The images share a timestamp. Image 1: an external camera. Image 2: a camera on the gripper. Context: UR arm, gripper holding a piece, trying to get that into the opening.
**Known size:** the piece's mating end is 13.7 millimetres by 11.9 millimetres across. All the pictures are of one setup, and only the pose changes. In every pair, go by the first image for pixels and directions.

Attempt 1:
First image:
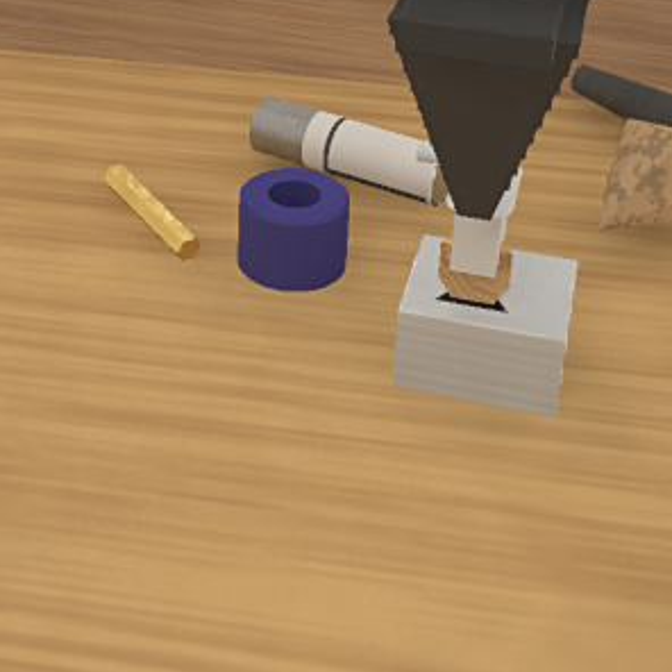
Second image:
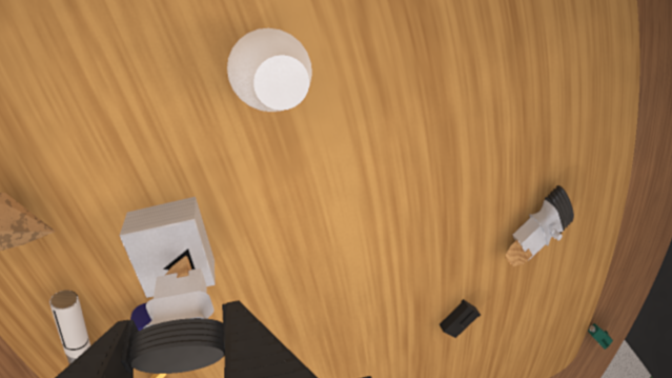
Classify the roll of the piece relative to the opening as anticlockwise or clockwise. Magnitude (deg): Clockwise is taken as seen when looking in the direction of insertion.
0.0 degrees
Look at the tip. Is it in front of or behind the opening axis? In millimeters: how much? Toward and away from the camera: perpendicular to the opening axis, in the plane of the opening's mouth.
0.0 mm
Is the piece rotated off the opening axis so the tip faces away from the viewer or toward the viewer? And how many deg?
0.0 degrees
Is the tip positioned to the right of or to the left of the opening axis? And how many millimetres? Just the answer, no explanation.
0.0 mm

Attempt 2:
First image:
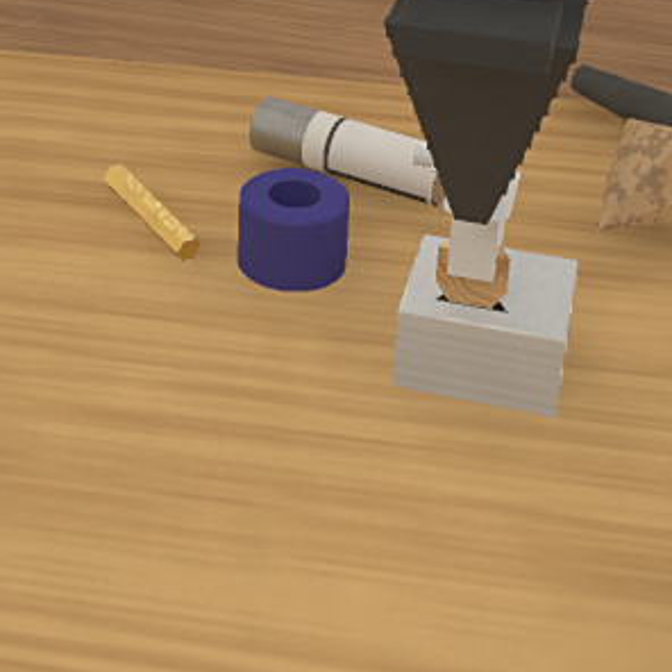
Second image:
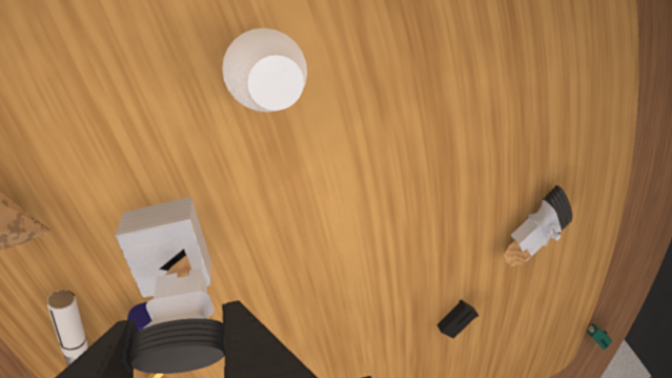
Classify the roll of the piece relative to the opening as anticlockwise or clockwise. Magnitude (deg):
0.0 degrees
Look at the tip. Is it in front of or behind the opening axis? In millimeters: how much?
in front, 1.7 mm
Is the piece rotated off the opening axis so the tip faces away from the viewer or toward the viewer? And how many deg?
toward, 0.1 degrees
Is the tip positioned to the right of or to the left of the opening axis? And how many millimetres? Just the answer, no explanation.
left, 0.4 mm

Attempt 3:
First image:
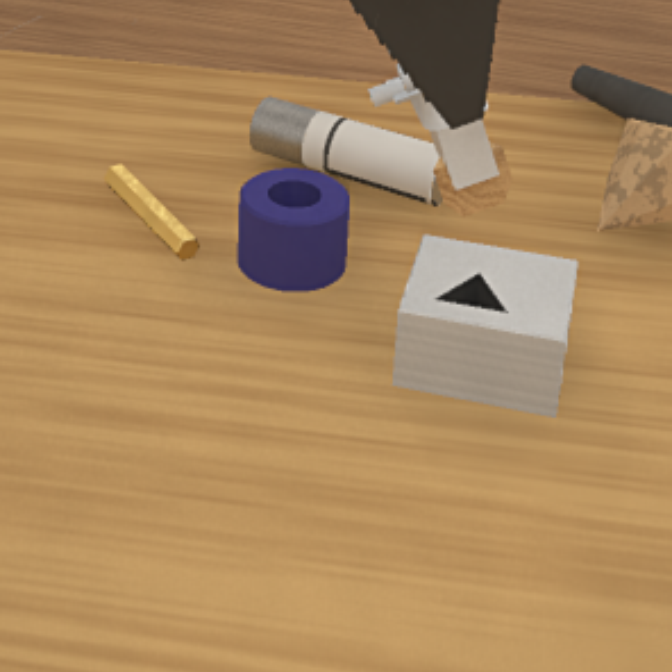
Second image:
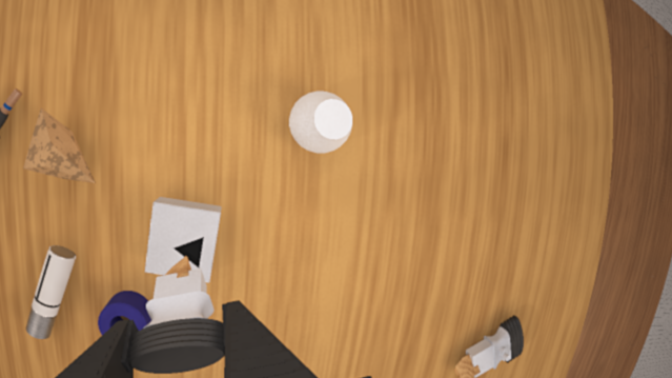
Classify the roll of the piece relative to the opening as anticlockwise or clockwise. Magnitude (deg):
anticlockwise, 22.3 degrees
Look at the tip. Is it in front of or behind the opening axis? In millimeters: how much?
behind, 1.8 mm
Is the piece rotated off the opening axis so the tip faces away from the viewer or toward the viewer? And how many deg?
away, 4.8 degrees
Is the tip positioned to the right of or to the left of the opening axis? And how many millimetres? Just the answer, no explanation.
left, 0.5 mm
